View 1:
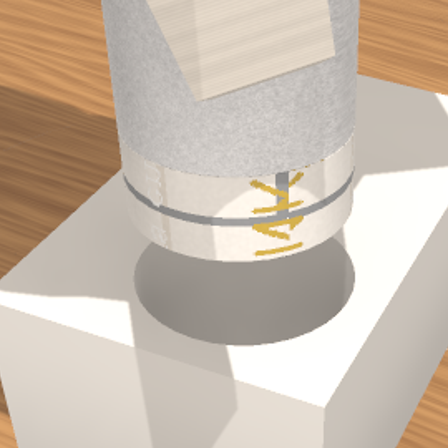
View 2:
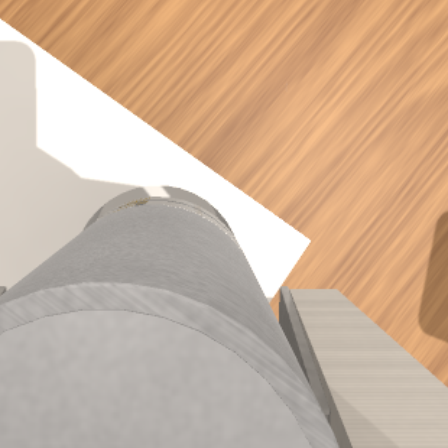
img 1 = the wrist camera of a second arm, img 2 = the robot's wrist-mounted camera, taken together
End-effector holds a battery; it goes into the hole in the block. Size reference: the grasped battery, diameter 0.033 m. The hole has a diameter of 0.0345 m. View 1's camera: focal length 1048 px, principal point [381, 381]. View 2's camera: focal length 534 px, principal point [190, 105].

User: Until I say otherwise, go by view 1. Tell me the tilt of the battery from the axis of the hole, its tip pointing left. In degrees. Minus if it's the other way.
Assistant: -1
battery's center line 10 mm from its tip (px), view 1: [238, 139]
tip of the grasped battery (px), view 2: [158, 290]
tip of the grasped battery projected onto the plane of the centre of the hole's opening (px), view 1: [243, 274]
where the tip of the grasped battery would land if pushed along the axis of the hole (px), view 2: [158, 272]
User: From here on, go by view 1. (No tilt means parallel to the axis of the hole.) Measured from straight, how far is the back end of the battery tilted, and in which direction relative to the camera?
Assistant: 3°, away from the camera
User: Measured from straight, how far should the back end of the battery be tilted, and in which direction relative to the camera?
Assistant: 3°, toward the camera
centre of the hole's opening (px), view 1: [245, 273]
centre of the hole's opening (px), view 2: [157, 271]
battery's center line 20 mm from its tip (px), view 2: [149, 329]
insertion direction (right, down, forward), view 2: [-0.06, 0.08, 1.00]
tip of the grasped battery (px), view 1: [241, 201]
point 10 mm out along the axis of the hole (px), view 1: [244, 220]
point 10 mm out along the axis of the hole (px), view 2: [157, 283]
